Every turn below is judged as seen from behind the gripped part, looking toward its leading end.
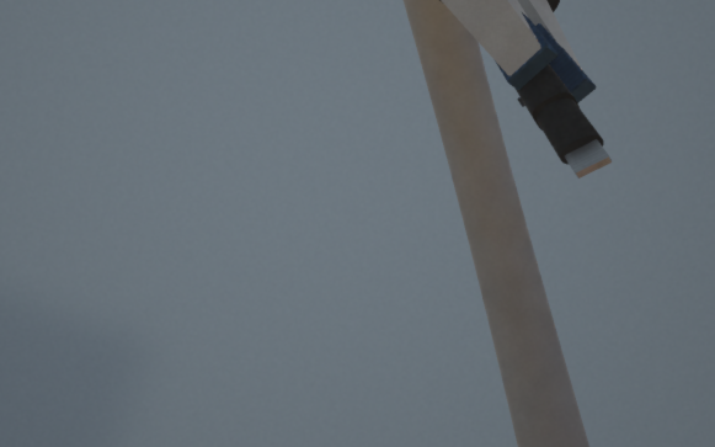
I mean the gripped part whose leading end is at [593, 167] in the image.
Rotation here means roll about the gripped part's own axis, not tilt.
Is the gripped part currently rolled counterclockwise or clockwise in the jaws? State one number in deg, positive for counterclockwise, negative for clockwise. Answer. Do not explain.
15
